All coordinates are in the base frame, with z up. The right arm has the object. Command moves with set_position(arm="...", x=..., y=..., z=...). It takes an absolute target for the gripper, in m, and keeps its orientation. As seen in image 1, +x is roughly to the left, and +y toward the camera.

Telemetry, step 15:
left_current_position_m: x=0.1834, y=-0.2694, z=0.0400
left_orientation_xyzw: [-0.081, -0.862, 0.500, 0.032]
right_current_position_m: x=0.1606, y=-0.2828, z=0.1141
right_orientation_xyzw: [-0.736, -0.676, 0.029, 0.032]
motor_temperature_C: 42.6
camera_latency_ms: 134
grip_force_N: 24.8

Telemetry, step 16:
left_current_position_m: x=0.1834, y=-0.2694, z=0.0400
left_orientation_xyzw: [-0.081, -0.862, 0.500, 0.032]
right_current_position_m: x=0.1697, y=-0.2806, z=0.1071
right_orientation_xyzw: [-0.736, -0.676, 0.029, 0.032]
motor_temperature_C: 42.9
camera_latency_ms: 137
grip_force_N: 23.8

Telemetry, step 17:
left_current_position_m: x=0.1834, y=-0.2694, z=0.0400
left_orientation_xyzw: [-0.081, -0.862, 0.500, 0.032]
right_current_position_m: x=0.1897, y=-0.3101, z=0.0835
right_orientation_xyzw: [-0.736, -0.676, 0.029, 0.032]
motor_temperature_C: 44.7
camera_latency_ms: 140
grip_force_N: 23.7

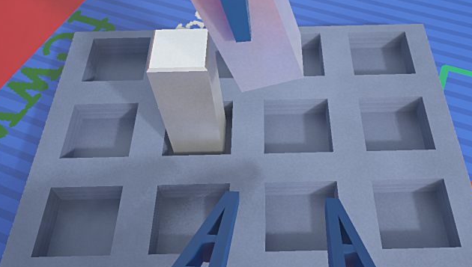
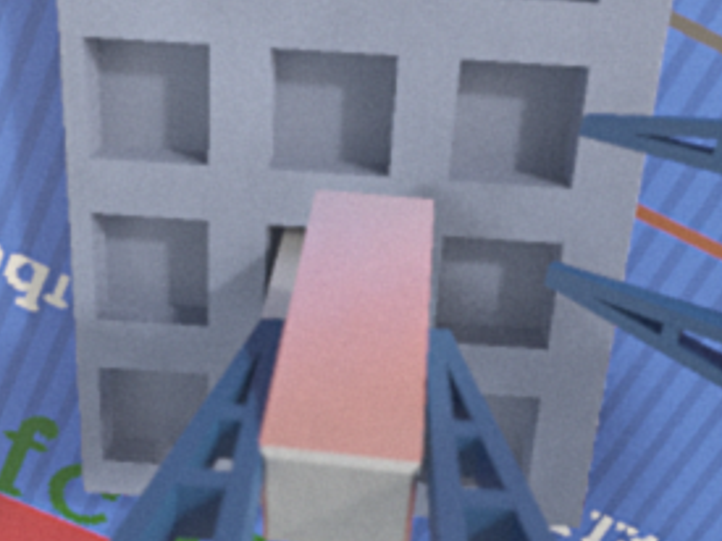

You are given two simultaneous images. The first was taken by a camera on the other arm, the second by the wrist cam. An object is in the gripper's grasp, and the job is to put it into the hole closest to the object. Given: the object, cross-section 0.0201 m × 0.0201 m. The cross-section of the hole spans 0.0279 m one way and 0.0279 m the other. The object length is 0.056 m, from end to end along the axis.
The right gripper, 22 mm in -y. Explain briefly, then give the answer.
Now at x=0.1897, y=-0.3101, z=0.0835
Move by x=0.0000, y=-0.0220, z=0.0000
x: 0.1897 + 0.0000 = 0.1897
y: -0.3101 - 0.0220 = -0.3321
z: 0.0835 + 0.0000 = 0.0835
So: set_position(arm="right", x=0.1897, y=-0.3321, z=0.0835)
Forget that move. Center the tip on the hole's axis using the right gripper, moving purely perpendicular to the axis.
set_position(arm="right", x=0.1791, y=-0.3195, z=0.0835)
